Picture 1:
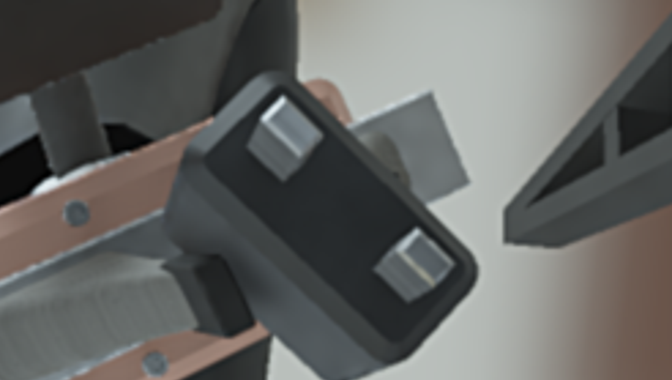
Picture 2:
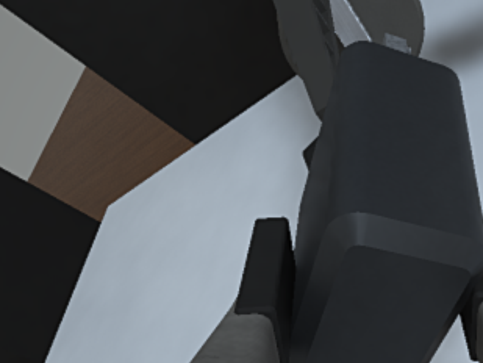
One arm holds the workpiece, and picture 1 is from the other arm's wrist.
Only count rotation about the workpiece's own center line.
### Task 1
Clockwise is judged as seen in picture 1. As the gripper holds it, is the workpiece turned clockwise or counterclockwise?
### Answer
counterclockwise

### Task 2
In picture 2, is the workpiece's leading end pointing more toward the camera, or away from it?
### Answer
away
